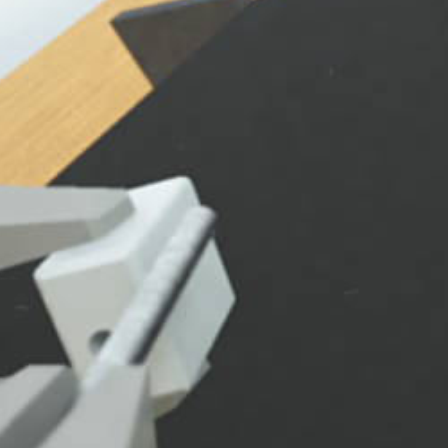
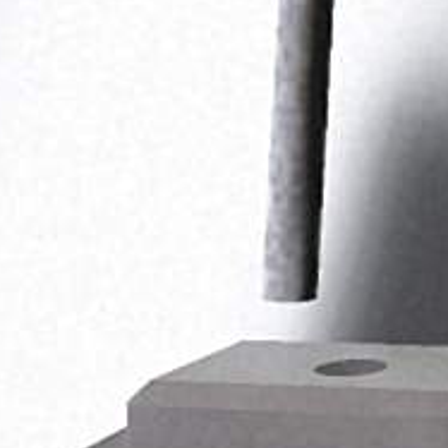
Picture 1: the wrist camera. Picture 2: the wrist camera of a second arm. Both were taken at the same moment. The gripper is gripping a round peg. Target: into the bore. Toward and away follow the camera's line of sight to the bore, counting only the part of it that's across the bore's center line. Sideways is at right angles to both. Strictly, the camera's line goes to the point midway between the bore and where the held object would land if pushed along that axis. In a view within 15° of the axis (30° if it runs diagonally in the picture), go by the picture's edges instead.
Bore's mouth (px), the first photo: (106, 346)
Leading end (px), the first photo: (201, 221)
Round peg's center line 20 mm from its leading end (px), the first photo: (165, 284)
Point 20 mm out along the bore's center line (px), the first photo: (57, 414)
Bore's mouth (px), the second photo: (351, 367)
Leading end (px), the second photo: (289, 297)
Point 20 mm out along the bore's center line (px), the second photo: (354, 125)
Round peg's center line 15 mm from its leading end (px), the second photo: (298, 147)
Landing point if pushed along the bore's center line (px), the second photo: (289, 306)
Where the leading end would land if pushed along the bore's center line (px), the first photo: (202, 219)
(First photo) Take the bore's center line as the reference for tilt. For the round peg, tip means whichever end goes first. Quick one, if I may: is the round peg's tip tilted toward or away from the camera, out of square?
Toward
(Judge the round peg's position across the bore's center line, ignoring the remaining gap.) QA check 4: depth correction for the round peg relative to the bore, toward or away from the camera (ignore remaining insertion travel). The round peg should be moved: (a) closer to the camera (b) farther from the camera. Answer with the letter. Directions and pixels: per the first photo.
b
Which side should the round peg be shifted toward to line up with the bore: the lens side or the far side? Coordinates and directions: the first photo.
the far side
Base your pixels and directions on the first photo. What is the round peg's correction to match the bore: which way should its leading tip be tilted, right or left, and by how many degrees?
Right, 2 degrees
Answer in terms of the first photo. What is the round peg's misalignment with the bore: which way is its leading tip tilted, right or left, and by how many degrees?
Left, 2 degrees
